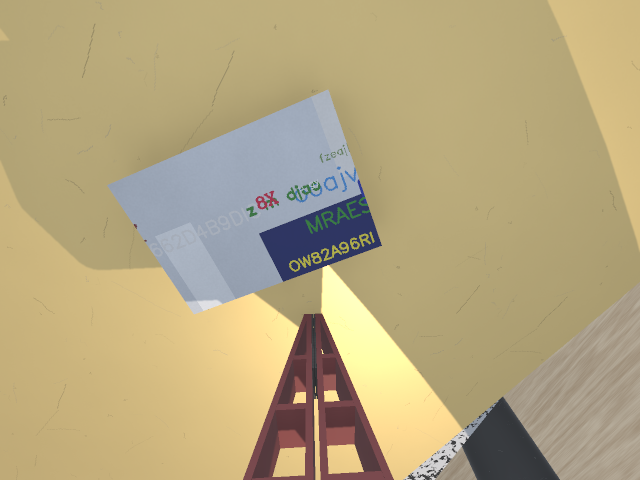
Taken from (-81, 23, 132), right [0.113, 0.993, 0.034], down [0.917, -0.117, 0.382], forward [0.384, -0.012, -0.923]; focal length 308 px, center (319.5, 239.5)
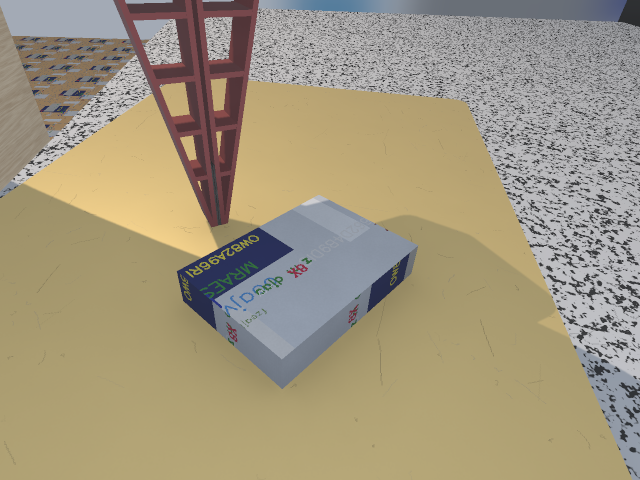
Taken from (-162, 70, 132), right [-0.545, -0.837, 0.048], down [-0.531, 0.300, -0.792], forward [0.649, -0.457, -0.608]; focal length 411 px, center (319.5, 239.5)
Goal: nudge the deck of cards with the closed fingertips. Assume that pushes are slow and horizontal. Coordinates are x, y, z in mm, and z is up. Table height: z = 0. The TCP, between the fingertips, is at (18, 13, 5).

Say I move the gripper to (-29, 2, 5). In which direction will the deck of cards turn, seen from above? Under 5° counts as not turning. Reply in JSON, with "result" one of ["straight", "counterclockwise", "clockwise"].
{"result": "straight"}
